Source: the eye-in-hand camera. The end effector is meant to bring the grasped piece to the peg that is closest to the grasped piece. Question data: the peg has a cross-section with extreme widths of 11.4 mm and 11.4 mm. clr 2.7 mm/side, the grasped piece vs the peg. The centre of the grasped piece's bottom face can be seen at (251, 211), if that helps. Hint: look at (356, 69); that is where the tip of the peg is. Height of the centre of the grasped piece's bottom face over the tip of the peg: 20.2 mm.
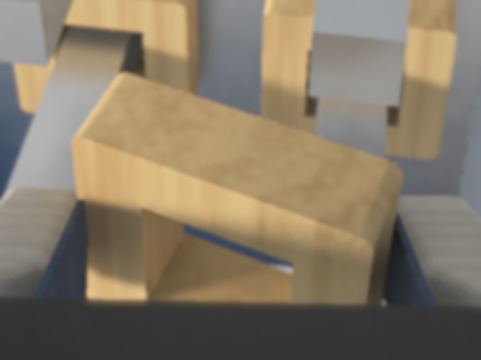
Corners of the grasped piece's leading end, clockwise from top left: (117, 67), (404, 163), (376, 346), (128, 250)
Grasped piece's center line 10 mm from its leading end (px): (215, 284)
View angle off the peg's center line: 46°
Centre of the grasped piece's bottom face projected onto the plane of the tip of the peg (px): (273, 79)
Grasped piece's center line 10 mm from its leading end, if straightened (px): (238, 290)
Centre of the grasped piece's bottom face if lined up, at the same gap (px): (344, 204)
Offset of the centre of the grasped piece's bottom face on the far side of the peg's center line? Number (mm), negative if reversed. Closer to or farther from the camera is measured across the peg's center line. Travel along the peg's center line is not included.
+4
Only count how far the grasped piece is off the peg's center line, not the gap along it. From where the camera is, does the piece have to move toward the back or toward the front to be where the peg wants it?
front
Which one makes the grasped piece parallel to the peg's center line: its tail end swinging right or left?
Right
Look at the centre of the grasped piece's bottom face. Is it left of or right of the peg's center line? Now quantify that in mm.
10 mm left
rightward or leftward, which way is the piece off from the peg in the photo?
leftward
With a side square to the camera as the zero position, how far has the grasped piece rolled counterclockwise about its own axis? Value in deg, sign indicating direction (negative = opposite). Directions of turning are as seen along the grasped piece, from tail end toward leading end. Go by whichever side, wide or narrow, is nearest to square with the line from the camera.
+15
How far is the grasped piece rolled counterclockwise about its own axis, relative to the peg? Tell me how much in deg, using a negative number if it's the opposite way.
-1
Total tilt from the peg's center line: 15°
